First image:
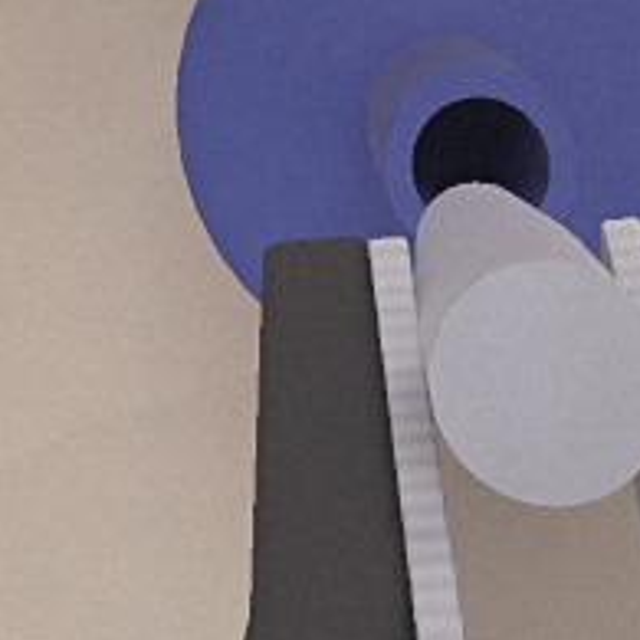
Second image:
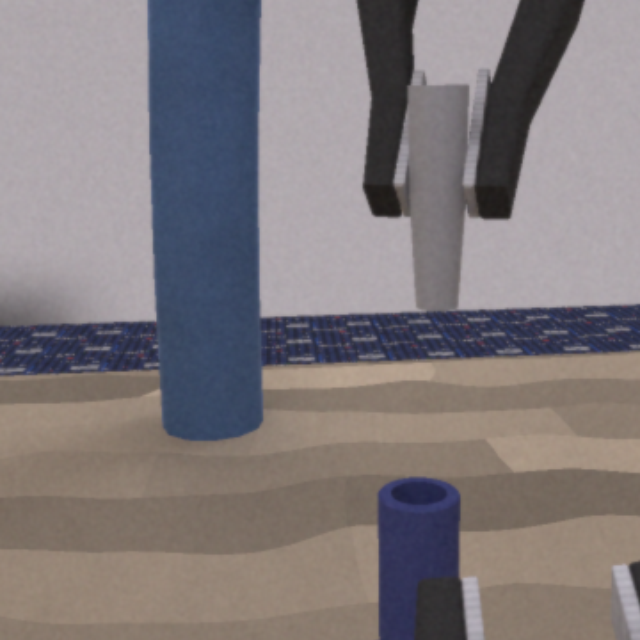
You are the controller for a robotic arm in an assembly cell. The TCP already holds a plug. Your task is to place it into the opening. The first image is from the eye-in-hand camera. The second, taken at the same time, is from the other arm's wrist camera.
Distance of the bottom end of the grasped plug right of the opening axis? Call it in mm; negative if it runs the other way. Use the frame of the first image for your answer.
-3.5
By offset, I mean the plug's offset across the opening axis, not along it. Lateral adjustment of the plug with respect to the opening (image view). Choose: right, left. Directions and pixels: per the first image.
Right
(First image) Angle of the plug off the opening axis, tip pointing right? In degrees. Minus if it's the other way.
0
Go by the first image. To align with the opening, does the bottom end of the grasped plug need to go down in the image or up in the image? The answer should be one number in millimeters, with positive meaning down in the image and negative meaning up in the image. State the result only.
-0.6
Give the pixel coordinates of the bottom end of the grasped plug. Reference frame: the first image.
[478, 246]
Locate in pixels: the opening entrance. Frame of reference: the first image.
[480, 166]
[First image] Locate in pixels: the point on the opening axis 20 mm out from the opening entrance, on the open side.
[502, 197]
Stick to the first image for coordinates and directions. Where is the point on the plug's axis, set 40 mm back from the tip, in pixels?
[542, 367]
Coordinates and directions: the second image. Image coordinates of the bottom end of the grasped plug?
[436, 306]
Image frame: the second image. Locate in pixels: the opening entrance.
[418, 492]
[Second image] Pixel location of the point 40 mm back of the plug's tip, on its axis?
[438, 103]
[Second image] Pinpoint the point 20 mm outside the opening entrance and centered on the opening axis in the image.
[419, 403]
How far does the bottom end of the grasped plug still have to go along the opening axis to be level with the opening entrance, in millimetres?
40.8 mm
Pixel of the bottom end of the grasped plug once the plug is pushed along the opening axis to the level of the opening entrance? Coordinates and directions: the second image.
[435, 494]
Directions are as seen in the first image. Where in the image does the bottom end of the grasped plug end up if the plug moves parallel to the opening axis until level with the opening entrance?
[440, 173]
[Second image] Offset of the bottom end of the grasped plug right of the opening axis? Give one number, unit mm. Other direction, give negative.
3.6
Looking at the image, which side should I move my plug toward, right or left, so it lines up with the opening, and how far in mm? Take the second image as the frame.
Left, 3.6 mm
